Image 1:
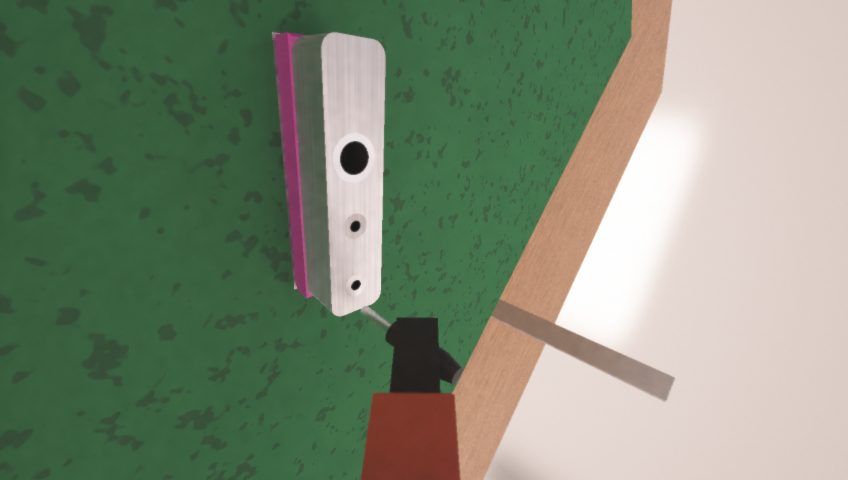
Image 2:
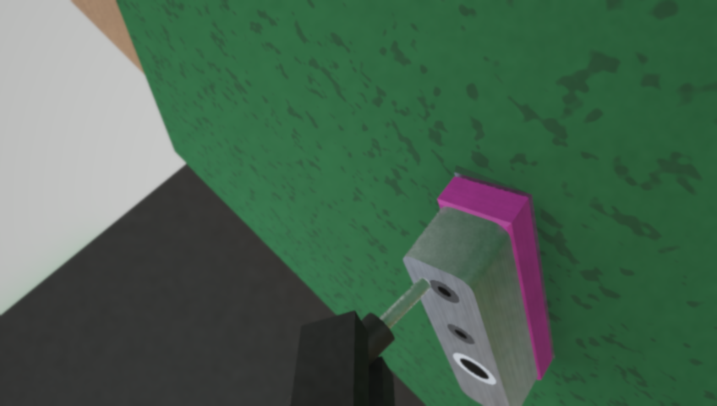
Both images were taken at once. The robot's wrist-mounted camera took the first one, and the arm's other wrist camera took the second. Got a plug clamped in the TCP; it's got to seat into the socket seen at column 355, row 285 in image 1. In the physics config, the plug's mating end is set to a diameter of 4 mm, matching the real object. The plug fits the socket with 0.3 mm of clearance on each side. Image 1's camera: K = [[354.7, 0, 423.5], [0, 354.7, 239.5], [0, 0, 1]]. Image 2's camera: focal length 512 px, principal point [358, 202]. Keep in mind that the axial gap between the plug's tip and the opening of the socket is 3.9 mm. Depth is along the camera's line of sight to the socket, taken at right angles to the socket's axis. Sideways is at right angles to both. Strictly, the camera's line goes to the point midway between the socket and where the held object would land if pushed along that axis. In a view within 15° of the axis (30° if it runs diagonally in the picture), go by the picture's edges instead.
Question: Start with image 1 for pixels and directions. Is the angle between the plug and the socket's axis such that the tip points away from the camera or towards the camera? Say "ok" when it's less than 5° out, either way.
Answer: Towards
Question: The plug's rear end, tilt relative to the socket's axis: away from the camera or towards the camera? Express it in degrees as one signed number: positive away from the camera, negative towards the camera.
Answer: 9
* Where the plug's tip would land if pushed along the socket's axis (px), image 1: [357, 305]
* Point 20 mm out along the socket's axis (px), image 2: [405, 346]
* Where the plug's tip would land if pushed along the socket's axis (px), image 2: [434, 271]
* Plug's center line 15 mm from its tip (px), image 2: [389, 318]
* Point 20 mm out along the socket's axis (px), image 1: [385, 307]
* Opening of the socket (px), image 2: [444, 291]
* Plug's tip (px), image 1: [363, 309]
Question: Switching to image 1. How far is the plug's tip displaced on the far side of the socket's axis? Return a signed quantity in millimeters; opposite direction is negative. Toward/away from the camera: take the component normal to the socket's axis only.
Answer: 8
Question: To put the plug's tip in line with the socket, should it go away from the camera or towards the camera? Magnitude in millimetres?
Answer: 8 mm towards
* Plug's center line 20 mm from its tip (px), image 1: [397, 334]
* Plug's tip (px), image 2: [426, 281]
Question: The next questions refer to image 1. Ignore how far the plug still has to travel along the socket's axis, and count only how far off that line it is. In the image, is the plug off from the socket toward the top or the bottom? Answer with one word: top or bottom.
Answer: bottom
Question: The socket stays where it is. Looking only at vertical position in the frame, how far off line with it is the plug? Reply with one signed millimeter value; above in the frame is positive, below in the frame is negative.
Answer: -6 mm
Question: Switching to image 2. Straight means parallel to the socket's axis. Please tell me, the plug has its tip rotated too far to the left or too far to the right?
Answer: Too far to the right.
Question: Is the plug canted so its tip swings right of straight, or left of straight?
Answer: Right
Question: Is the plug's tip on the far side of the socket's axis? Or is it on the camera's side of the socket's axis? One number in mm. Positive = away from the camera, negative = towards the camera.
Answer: -8
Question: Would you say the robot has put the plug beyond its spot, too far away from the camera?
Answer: No
